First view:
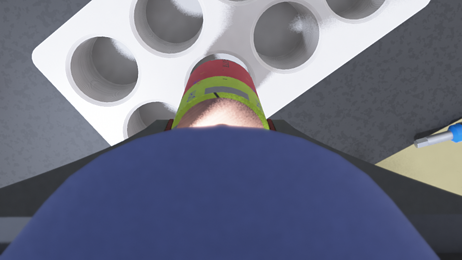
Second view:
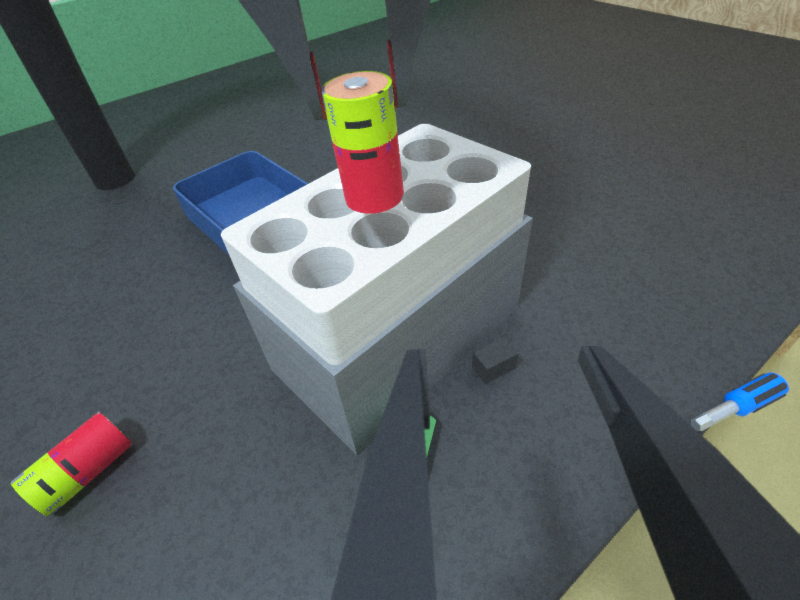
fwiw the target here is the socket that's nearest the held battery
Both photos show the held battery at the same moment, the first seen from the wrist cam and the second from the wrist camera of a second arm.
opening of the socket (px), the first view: (220, 86)
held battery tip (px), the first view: (220, 93)
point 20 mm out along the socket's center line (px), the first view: (221, 96)
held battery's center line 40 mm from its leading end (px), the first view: (220, 120)
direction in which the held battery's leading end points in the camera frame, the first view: [-0.03, -0.35, 0.94]
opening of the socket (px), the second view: (379, 227)
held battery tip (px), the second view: (374, 196)
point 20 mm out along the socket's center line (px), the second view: (376, 198)
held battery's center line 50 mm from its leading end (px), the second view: (360, 107)
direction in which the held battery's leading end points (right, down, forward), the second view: [0.10, 0.69, 0.72]
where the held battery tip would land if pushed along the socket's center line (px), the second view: (378, 225)
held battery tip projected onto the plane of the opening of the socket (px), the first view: (219, 83)
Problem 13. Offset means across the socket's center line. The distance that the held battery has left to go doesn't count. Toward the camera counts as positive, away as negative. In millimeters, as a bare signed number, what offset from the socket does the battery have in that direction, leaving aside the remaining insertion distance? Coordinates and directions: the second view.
-1.6
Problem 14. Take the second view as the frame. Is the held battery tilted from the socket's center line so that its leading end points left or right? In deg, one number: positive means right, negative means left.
2
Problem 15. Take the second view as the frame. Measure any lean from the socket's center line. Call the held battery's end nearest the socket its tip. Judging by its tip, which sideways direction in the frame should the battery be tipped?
Left
